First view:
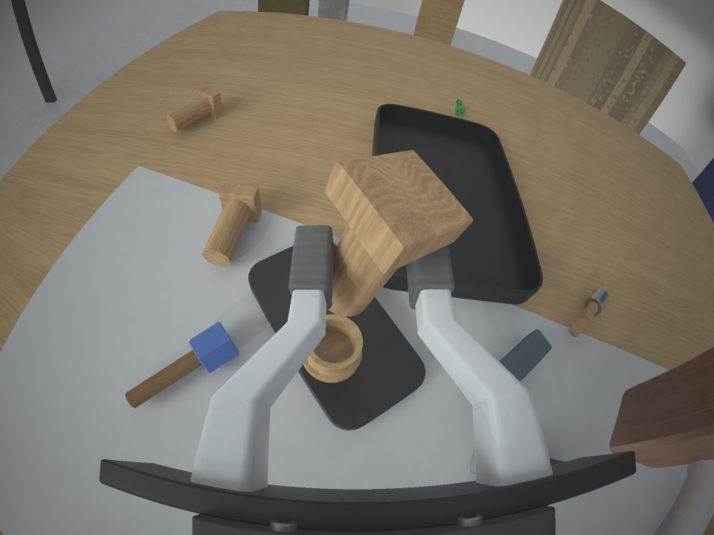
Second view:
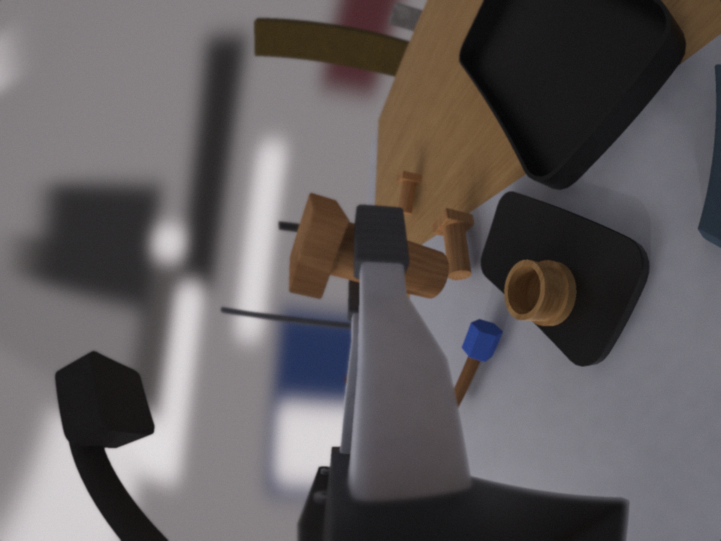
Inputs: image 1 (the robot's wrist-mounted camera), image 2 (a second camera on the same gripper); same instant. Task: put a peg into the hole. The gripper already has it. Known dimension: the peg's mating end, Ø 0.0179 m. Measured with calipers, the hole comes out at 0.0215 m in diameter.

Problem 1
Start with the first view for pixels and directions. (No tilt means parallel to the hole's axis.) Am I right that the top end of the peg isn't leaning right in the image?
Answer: No
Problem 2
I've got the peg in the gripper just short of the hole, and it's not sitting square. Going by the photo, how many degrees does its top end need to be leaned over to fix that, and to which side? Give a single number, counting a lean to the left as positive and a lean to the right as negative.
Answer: 11°
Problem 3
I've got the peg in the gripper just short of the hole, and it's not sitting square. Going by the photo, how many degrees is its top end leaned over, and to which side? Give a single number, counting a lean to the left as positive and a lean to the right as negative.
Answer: -11°
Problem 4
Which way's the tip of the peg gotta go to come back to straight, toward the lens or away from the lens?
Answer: Away
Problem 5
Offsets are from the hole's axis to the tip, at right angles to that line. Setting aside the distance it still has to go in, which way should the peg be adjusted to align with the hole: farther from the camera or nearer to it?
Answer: Nearer
